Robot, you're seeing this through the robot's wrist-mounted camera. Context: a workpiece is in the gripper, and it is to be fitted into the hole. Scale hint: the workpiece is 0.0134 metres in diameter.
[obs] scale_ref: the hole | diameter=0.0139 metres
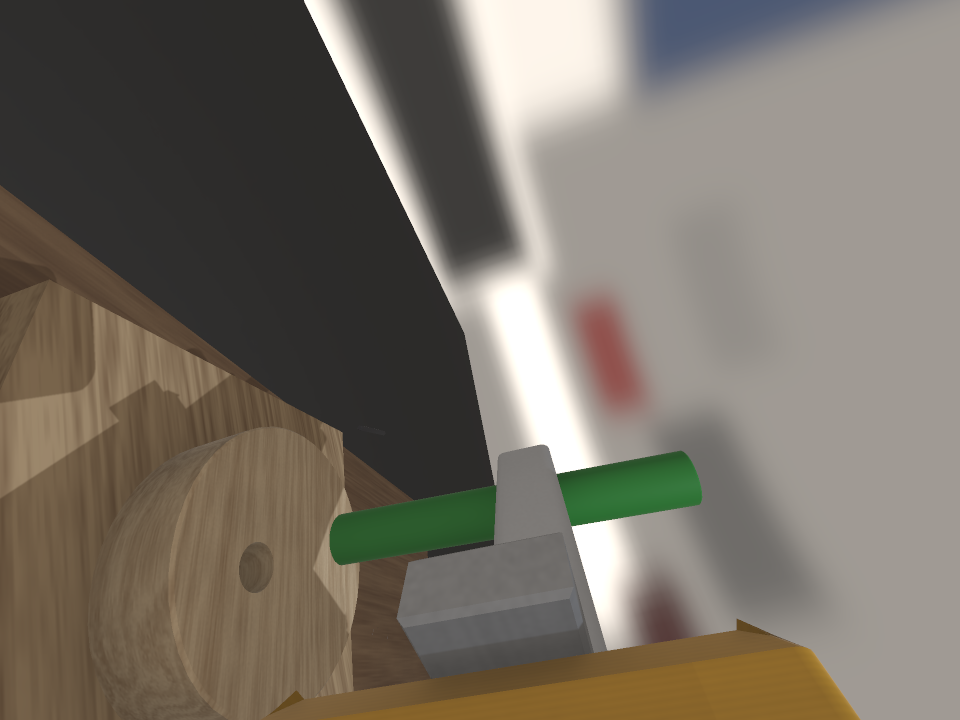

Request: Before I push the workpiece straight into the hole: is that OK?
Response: Not yet. Tilt the workpiece's tail end 5° up in the image, pivoting on its tip. Shift the workpiece 1 mm down in the image and 3 mm away from the camera. Then guide it straight in.
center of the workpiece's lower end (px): (342, 538)
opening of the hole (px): (257, 566)
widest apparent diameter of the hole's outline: 51 px
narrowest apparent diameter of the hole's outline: 34 px
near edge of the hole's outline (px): (238, 572)
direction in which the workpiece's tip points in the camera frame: [-0.97, 0.22, 0.13]
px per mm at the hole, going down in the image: 3.6
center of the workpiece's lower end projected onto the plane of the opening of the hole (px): (249, 565)
